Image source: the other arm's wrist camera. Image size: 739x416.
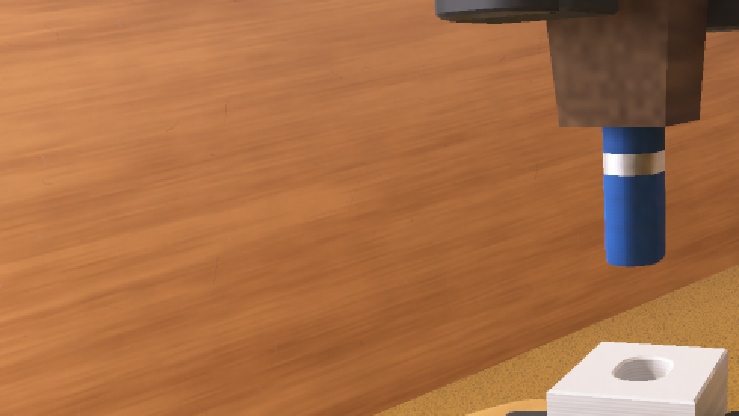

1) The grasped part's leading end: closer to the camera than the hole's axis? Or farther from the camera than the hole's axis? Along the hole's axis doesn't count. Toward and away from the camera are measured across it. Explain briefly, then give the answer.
Tip at (636, 259), hole at (643, 368)
Gap along the axis ≈ 18.2 mm
Pushed straight in, it lands at (638, 374)
Its miss has a component of 6.4 px closer to the camera
Scale that way ≈ 2.01 px/mm
Offset = 6.4 / 2.01 = 3.2 mm
Answer: Closer

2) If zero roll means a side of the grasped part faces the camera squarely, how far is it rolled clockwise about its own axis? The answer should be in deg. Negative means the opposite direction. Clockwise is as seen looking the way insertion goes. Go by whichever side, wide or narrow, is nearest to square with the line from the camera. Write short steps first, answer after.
Across its tip, its midline runs from (612, 258) to (660, 260)
Square to the camera, that would run from (611, 259) to (661, 258)
So it's rolled about 15° clockwise
Answer: +15

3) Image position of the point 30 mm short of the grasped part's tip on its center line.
(632, 52)

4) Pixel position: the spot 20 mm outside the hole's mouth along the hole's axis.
(640, 243)

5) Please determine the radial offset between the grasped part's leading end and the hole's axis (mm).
3.3 mm
